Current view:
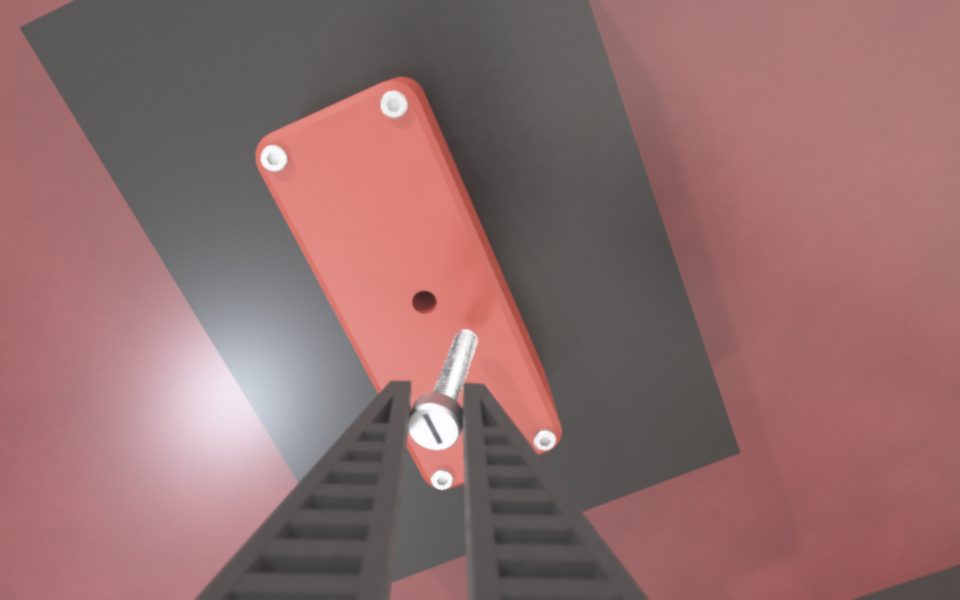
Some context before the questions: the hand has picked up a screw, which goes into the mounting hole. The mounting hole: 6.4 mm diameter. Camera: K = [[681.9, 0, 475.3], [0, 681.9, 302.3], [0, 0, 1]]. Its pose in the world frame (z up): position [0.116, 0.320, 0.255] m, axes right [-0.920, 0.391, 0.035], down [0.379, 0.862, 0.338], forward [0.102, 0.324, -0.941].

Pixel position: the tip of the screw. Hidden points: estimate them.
(466, 339)
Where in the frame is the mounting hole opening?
(424, 302)
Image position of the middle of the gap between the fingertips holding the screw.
(436, 396)
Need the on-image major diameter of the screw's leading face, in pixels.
23
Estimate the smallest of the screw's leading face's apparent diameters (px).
19
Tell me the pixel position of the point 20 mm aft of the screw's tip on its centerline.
(450, 382)
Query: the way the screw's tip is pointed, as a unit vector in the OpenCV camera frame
[0.17, -0.44, 0.88]
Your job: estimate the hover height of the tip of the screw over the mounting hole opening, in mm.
6.1
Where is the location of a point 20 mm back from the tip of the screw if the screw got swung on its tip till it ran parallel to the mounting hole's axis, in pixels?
(468, 373)
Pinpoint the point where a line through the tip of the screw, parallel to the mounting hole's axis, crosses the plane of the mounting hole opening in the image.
(466, 330)
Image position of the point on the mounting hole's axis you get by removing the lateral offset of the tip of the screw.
(423, 310)
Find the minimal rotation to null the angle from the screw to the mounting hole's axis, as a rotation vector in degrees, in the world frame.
[1, -13, 0]
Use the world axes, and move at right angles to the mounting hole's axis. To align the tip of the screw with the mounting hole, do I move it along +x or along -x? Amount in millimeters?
6.7 mm +x
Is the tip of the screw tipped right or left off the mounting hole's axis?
right
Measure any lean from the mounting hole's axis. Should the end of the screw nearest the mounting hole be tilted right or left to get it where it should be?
left
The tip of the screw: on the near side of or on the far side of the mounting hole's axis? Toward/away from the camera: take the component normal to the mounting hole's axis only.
far side
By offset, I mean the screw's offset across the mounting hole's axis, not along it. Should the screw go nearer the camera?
Yes
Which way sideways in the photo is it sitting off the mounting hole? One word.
right
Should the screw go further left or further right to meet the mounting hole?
left
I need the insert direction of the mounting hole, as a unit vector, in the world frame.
[0.00, 0.00, -1.00]
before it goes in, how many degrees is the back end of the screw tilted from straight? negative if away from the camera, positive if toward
-7°
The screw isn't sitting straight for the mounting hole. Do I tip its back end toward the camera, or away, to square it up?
Toward
